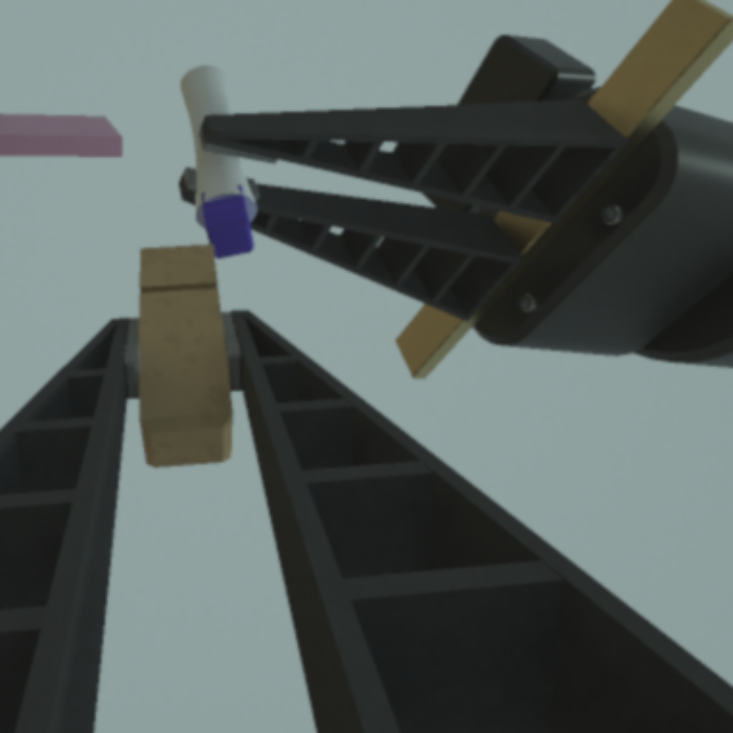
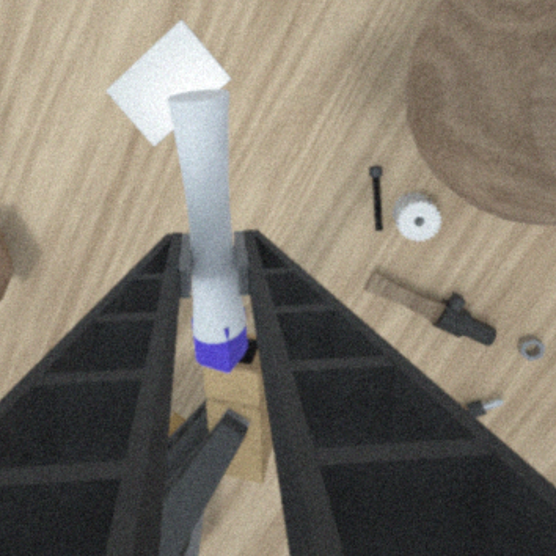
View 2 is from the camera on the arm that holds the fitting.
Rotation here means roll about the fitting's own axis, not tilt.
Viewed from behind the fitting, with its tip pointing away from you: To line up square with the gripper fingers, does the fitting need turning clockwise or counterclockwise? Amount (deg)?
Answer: 30.8° counterclockwise

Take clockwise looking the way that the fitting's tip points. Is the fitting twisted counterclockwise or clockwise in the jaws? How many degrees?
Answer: 30.8° clockwise
